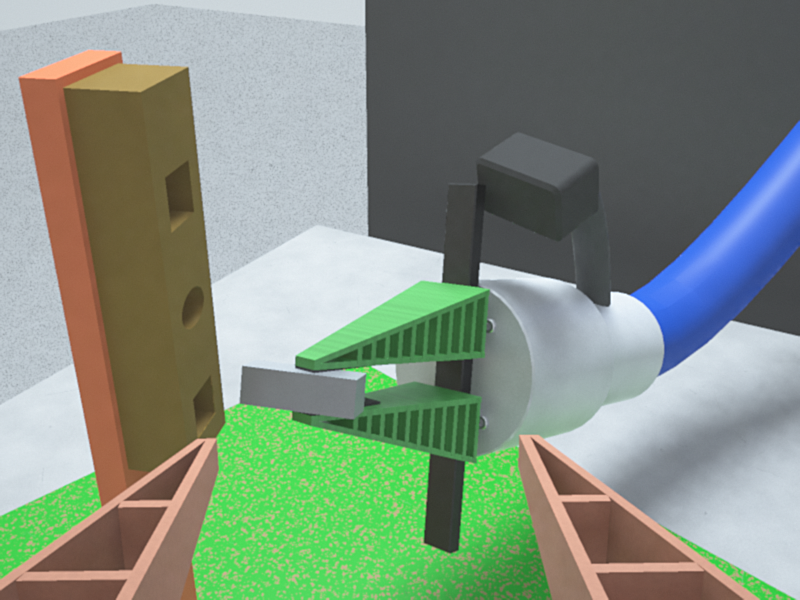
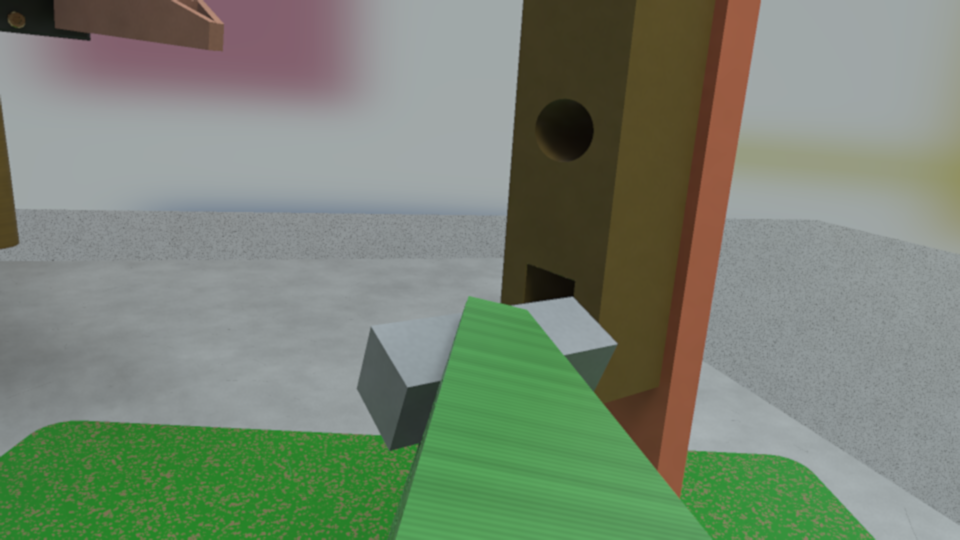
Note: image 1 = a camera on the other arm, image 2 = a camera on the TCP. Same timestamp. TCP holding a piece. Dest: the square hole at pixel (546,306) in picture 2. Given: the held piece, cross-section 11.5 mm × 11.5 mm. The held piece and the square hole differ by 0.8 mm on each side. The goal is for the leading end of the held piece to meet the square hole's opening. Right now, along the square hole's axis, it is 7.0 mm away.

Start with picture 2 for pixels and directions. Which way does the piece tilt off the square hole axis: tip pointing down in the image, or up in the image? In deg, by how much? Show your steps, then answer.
Tip at (581, 347)
30 mm back along its center line: (414, 381)
If it were straight, that would be at (418, 384)
The difference has a component of 3.9 px up in the image
At about 7.58 px/mm, that's 3.9 / 7.58 = 0.5 mm
Its tail end leans asin(0.5 / 30) = 1° that way, so its tip points down in the image
So: down, 1°
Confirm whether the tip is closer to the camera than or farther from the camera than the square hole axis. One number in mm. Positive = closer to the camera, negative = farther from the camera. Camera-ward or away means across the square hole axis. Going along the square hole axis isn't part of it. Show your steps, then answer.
Picture 2: tip at (581, 347), square hole at (546, 306)
Picture 1: tip at (247, 381), square hole at (204, 406)
Let g be the gap along the axis, d the offset away from picture 2's camera, and s the offset downward in picture 2
s ≈ 8.0 mm
In picture 2 it looks -4.4 mm out along the axis: 0.76 g + 0.65 d - 0.03 s = -4.4
In picture 1 it looks 11.5 mm out along the axis: 0.93 g - 0.17 d + 0.32 s = 11.5
Solving: g = 7.0 mm, d = -14.5 mm
So: 14.5
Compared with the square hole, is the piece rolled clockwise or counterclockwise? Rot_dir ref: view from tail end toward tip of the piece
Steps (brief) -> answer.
Across its tip, its midline runs from (560, 324) to (603, 372)
Matched to the square hole, that would run from (558, 335) to (607, 360)
So it's rolled about 22° clockwise
So: clockwise
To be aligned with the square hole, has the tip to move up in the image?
yes
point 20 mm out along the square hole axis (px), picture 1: (272, 413)
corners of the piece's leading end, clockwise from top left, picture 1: (241, 365), (256, 359), (253, 396), (239, 403)
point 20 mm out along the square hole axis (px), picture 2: (456, 321)
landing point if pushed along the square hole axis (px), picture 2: (611, 340)
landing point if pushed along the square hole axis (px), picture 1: (225, 379)
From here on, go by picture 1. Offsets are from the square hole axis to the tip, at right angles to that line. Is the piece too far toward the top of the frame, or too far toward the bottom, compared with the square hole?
Too far toward the top
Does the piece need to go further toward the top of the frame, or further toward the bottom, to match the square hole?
Further toward the bottom
